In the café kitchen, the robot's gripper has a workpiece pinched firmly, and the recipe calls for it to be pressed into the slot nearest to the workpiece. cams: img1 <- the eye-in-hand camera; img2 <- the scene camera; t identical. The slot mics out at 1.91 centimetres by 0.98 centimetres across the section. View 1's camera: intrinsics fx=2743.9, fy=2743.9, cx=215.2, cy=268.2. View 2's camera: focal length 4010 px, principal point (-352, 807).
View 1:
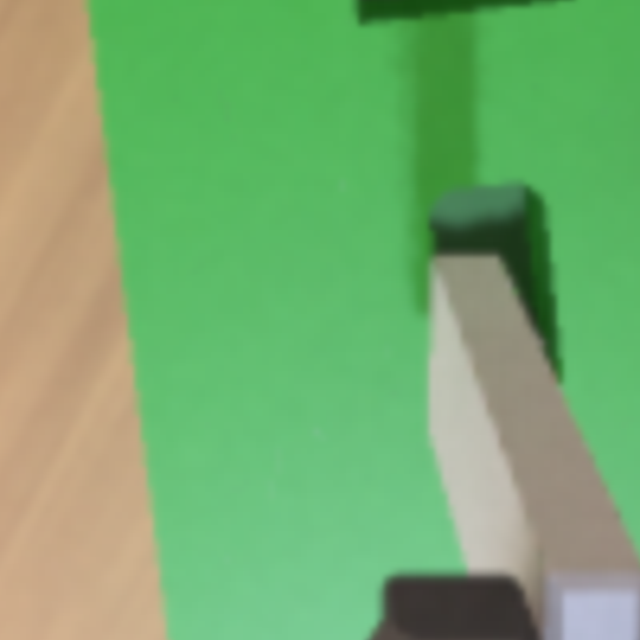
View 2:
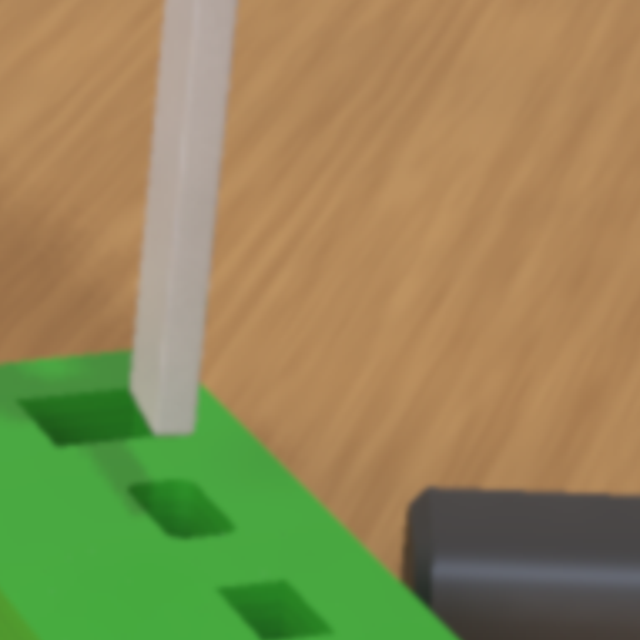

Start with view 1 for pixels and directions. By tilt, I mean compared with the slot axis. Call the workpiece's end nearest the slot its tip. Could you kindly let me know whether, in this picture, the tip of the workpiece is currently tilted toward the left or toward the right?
The tip is tilted toward the left.

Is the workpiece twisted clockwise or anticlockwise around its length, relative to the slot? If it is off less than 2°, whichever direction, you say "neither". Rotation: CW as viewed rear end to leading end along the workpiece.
clockwise

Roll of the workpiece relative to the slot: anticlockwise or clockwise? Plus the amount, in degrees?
7° clockwise

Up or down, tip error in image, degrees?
Up 3°

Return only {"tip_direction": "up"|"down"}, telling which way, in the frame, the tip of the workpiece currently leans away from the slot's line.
{"tip_direction": "up"}

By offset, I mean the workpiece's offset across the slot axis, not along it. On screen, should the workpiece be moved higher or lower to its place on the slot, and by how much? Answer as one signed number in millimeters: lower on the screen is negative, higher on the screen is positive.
+1.1 mm
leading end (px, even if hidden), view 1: (463, 344)
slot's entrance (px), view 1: (496, 298)
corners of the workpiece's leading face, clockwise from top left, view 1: (438, 260), (491, 260), (487, 426), (435, 426)
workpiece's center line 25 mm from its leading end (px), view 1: (494, 431)
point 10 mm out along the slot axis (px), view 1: (505, 321)
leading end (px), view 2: (161, 415)
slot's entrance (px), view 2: (180, 508)
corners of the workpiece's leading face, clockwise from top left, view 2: (133, 394), (164, 393), (189, 436), (157, 437)
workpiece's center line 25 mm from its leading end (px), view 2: (178, 235)
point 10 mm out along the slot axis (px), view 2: (184, 438)
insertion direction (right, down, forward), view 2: [0.01, 0.88, 0.47]
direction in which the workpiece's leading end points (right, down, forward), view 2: [-0.02, 0.86, 0.50]
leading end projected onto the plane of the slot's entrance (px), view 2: (156, 513)
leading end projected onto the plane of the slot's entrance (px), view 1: (453, 311)
